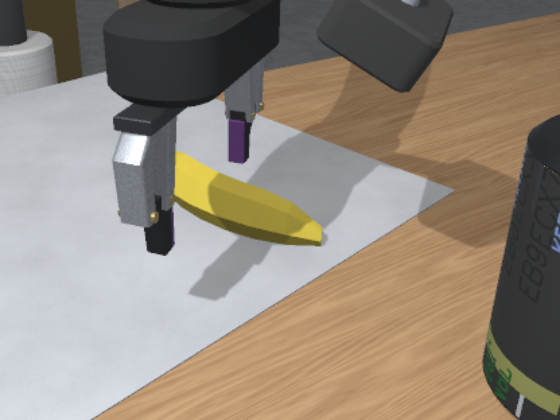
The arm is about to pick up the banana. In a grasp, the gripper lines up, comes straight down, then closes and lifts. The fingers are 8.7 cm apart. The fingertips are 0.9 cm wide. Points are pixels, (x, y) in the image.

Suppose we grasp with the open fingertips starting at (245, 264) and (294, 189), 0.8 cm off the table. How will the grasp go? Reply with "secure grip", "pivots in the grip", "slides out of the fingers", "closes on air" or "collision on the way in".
secure grip
